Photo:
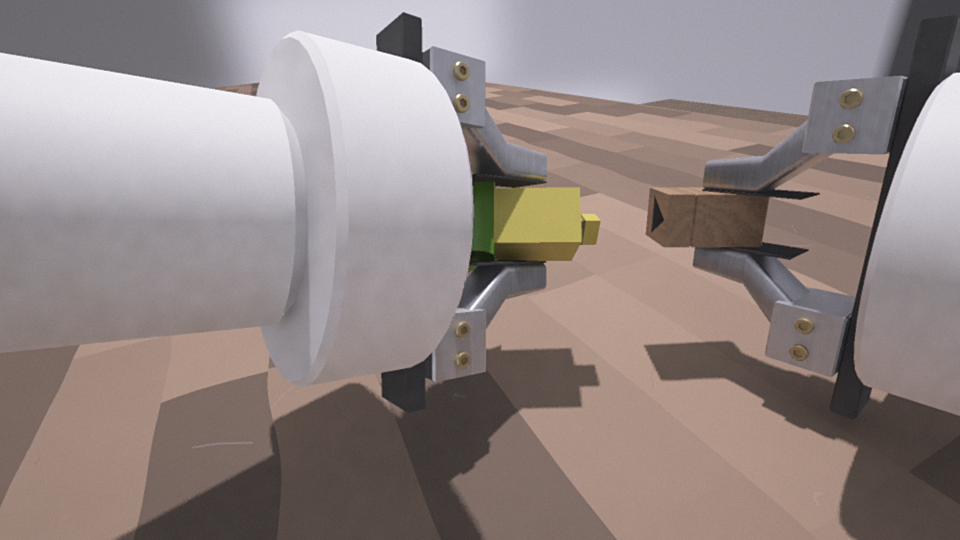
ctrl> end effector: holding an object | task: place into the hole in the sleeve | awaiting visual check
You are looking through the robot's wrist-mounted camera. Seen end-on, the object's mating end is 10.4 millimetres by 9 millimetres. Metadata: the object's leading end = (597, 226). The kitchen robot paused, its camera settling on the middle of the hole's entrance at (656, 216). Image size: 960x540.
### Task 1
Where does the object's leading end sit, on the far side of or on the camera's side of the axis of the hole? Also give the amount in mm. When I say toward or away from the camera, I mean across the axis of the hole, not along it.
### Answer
camera's side, 4.5 mm

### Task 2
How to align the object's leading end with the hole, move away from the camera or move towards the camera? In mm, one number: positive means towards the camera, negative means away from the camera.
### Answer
-4.5

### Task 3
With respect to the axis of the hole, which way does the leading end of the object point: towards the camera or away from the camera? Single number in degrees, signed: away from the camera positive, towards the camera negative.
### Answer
-1.9
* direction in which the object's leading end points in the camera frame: [1.00, 0.00, -0.07]
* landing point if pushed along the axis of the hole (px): (661, 226)

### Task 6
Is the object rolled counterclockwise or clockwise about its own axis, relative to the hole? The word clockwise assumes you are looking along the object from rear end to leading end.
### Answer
counterclockwise
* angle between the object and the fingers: 40.7 degrees
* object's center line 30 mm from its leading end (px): (501, 227)
